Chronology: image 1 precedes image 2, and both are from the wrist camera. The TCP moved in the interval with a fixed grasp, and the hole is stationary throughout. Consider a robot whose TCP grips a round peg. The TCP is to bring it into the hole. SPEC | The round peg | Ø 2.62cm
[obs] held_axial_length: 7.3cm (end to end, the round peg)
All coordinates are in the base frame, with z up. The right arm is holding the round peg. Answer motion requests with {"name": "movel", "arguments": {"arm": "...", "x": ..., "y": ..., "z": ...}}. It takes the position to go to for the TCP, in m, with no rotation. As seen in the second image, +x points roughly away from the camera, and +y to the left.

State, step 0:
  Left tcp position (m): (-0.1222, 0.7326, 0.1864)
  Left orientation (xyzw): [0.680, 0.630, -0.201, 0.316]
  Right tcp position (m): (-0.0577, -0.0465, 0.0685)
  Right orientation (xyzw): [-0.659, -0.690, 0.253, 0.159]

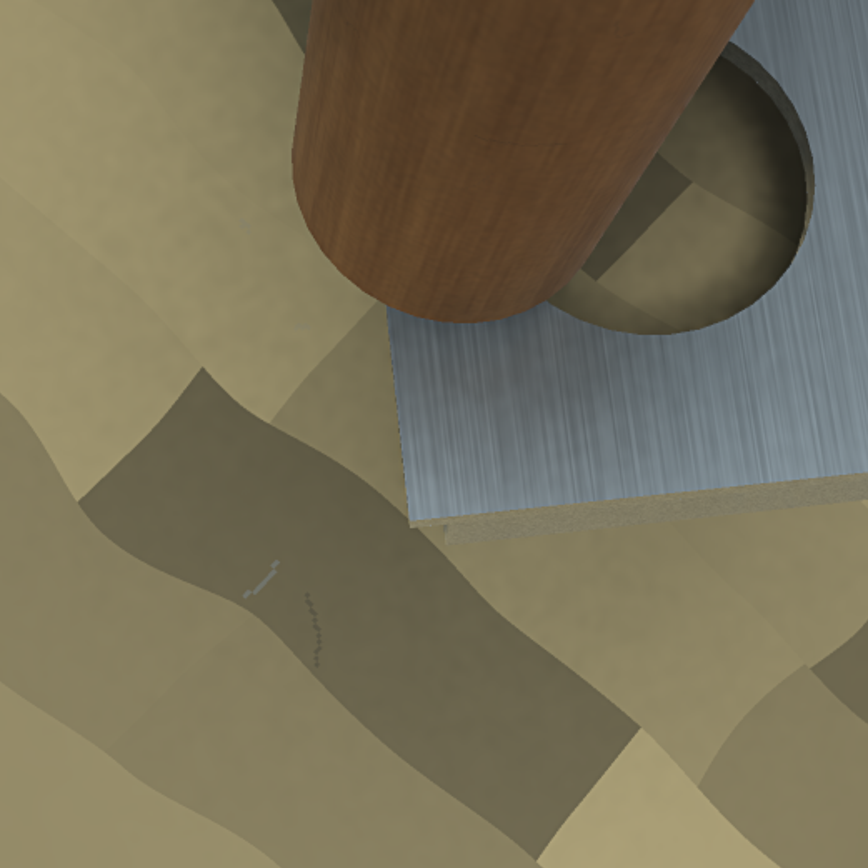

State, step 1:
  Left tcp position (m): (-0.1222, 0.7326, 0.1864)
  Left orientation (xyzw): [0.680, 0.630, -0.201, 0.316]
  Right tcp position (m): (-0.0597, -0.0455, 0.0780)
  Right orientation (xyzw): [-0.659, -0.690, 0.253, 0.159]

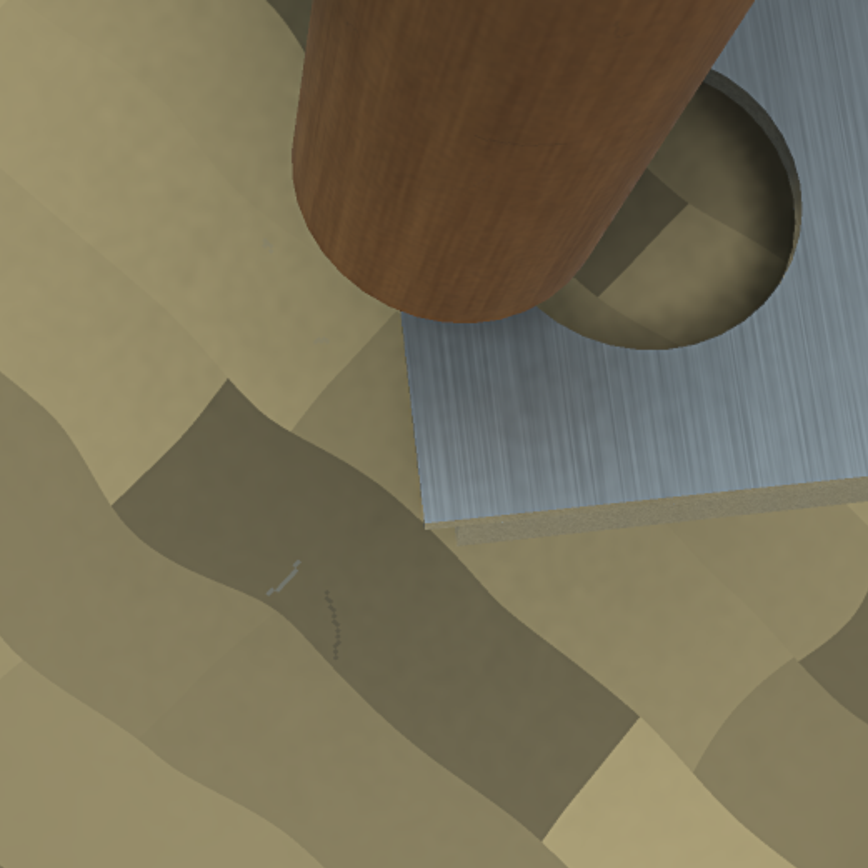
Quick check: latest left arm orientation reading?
[0.680, 0.630, -0.201, 0.316]
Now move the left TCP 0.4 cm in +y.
{"name": "movel", "arguments": {"arm": "left", "x": -0.1222, "y": 0.7366, "z": 0.1864}}
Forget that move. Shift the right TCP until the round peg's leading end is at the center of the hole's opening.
{"name": "movel", "arguments": {"arm": "right", "x": -0.0531, "y": -0.0632, "z": 0.0656}}
